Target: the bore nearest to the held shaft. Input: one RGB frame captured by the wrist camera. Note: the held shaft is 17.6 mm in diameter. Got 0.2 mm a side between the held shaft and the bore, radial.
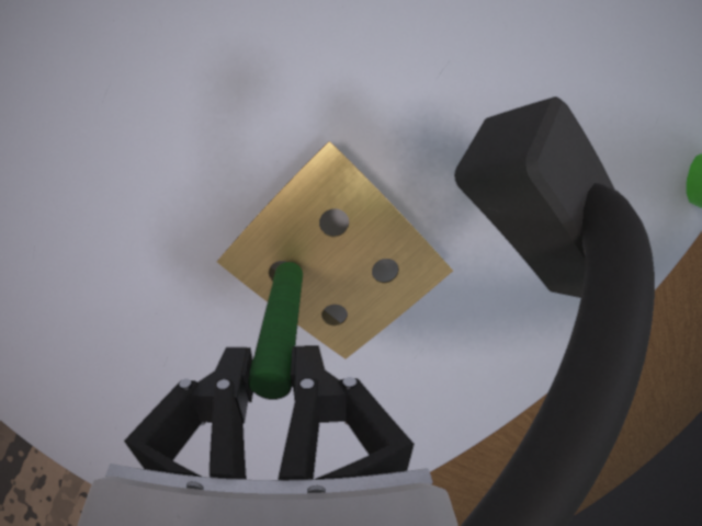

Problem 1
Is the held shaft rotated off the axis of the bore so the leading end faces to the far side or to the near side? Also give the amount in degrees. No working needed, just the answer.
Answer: 0°
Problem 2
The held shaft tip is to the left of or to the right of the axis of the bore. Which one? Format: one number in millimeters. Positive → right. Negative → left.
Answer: 4.5
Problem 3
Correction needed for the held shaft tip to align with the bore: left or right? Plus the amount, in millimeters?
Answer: Left, 4.5 mm
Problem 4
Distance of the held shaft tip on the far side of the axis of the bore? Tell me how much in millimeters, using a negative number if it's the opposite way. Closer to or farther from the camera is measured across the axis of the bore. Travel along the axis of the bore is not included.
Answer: -2.0
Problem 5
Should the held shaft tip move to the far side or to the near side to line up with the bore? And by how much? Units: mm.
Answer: Far side, 2.0 mm
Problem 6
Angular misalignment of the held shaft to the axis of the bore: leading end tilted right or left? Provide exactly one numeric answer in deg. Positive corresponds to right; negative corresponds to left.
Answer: 1
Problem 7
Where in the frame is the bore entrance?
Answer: (282, 273)
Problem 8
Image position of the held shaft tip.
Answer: (289, 273)
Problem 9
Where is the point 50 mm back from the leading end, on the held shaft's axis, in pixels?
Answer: (280, 319)
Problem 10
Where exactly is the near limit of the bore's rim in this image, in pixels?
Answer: (284, 260)
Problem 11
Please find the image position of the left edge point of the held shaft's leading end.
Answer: (277, 271)
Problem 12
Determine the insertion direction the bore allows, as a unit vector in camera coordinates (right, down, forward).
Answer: [-0.10, -0.43, 0.90]
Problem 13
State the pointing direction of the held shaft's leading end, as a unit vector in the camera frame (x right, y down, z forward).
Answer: [-0.08, -0.43, 0.90]
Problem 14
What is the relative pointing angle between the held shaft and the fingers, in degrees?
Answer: 2°
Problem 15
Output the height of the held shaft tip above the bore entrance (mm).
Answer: 2.6 mm
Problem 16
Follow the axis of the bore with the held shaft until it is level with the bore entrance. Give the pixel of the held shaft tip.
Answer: (289, 271)
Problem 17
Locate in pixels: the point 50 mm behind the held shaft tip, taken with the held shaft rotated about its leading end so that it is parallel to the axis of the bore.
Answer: (282, 319)
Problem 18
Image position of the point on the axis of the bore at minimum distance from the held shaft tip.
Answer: (281, 275)
